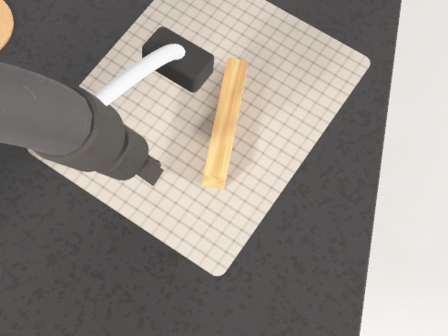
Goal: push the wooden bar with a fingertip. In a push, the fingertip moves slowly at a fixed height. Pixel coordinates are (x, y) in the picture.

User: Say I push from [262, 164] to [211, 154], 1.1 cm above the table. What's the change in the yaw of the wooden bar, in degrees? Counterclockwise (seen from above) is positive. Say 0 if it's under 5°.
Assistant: -25

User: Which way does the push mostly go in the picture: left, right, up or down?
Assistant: left
